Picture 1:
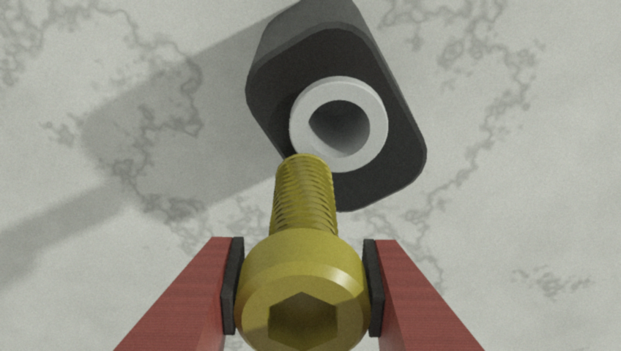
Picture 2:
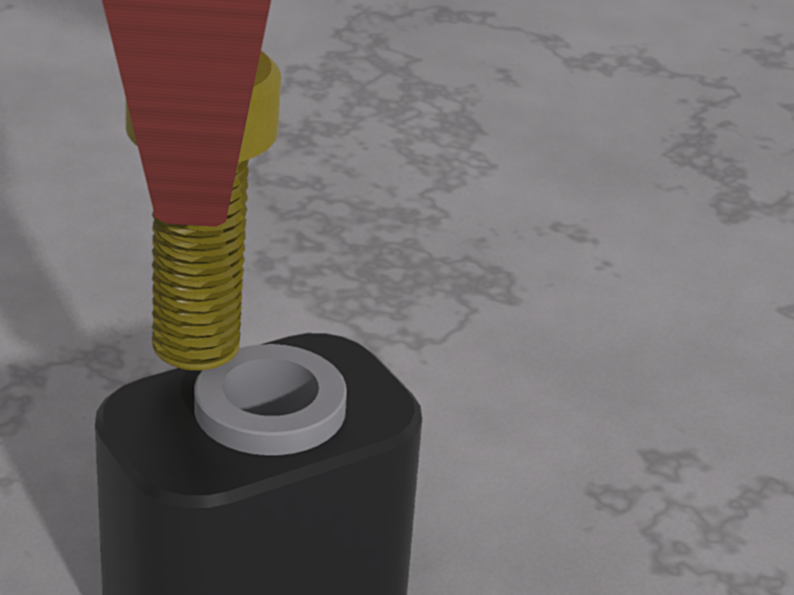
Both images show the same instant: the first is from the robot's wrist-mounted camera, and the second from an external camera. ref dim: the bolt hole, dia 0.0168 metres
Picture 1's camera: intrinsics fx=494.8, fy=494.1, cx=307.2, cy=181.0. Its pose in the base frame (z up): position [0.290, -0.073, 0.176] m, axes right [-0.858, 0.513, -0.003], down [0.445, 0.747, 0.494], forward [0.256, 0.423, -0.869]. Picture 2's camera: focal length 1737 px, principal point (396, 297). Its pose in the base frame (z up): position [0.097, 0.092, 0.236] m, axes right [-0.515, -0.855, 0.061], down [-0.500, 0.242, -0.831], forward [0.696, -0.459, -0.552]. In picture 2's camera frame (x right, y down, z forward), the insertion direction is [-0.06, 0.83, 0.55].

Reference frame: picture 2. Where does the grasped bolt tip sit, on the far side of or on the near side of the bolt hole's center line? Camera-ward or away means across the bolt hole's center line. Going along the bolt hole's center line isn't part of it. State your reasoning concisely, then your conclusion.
Picture 2: tip at (195, 346), bolt hole at (270, 386)
Picture 1: tip at (304, 177), bolt hole at (338, 129)
Let g be the gap along the axis, d the offset away from picture 2's camera, and s the offset to the right in picture 2
s ≈ -13.1 mm
In picture 2 it looks 6.9 mm out along the axis: 0.8 g + 0.6 d + 0.02 s = 6.9
In picture 1 it looks -11.1 mm across the axis (right is positive): -1.0 d + 0.08 s = -11.1
Solving: g = 1.4 mm, d = 10.1 mm
Final answer: Far side
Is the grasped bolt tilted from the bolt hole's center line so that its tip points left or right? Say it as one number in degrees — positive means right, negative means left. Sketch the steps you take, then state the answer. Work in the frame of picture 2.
Tip at (195, 346)
20 mm back along its center line: (198, 251)
If it were straight, that would be at (195, 250)
The difference has a component of 3.1 px right
At about 5.89 px/mm, that's 3.1 / 5.89 = 0.5 mm
Its tail end leans asin(0.5 / 20) = 1° that way, so its tip points left
Final answer: -1
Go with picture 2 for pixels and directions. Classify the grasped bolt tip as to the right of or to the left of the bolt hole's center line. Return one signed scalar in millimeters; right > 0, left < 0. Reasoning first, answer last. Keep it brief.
Tip at (195, 346), bolt hole at (270, 386)
Gap along the axis ≈ 1.3 mm
Pushed straight in, it lands at (196, 352)
Its miss has a component of 75.2 px left
Scale that way ≈ 5.72 px/mm
Offset = 75.2 / 5.72 = 13.1 mm
Final answer: -13.1
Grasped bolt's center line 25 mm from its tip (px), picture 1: (303, 227)
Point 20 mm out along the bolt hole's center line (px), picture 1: (343, 164)
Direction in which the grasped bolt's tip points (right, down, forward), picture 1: [0.00, -0.47, 0.88]
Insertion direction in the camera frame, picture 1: [0.00, -0.49, 0.87]
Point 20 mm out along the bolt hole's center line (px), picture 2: (273, 290)
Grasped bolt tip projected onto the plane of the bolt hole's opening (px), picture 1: (304, 175)
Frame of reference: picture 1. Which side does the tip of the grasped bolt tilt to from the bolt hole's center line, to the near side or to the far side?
Far side
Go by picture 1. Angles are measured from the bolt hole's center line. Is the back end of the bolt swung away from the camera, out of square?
No
